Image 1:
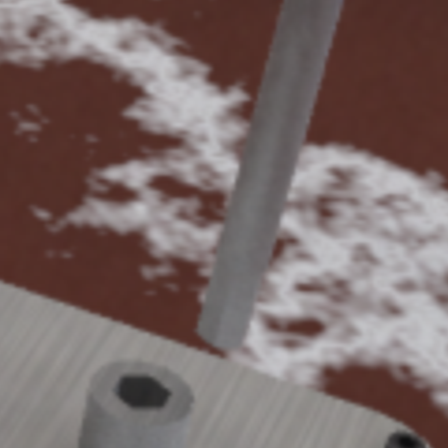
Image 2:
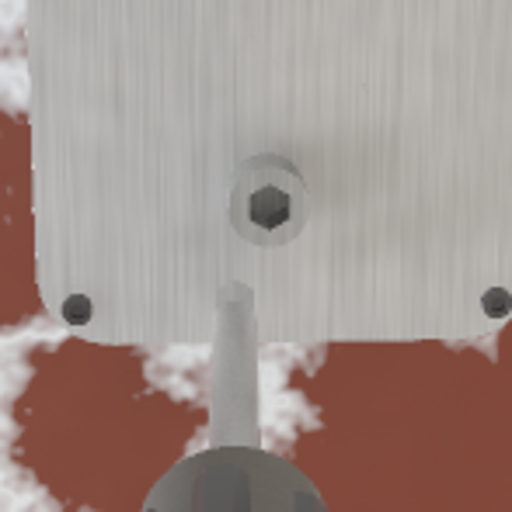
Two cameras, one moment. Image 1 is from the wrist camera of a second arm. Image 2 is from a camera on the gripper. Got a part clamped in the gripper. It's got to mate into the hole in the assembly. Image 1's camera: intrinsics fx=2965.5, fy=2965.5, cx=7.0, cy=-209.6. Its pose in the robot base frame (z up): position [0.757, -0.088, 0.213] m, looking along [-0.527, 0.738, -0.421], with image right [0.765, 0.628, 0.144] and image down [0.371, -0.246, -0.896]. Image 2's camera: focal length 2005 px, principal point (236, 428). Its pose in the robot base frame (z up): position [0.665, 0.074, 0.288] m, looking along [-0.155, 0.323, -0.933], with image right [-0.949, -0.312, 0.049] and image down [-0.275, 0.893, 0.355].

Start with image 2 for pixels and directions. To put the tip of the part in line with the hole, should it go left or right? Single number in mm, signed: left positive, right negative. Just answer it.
-7.0

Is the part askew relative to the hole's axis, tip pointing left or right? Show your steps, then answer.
Tip at (234, 298)
50 mm back along its center line: (234, 430)
If it were straight, that would be at (256, 430)
The difference has a component of 21.7 px left
At about 9.01 px/mm, that's 21.7 / 9.01 = 2.4 mm
Its tail end leans asin(2.4 / 50) = 3° that way, so its tip points right
Answer: Right

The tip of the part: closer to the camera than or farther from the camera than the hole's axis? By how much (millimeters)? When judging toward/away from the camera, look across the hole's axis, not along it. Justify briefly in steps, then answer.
Image 2: tip at (234, 298), hole at (269, 207)
Image 1: tip at (220, 335), hole at (141, 392)
Let g be the gap along the axis, d the offset away from image 2's camera, and s the offset to the right in image 2
s ≈ -7.0 mm
In image 2 it looks 10.7 mm out along the axis: 0.26 g + 0.96 d + 0.05 s = 10.7
In image 1 it looks 7.6 mm out along the axis: 0.81 g + 0.58 d + 0.01 s = 7.6
Solving: g = 1.5 mm, d = 11.1 mm
Answer: Farther, 11.1 mm

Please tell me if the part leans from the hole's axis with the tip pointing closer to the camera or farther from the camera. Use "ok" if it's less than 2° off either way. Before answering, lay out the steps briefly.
Tip at (234, 298)
50 mm back along its center line: (234, 430)
If it were straight, that would be at (256, 430)
The difference has a component of 4.5 px closer to the camera
At about 8.35 px/mm, that's 4.5 / 8.35 = 0.5 mm
Its tail end leans asin(0.5 / 50) = 1° that way, so its tip points farther from the camera
Answer: ok
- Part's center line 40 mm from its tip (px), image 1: (308, 19)
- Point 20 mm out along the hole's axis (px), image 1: (174, 232)
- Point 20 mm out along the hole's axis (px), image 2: (279, 247)
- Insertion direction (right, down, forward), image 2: [-0.05, -0.36, 0.93]
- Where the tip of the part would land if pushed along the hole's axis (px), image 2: (234, 295)
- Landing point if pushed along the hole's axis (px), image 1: (218, 346)
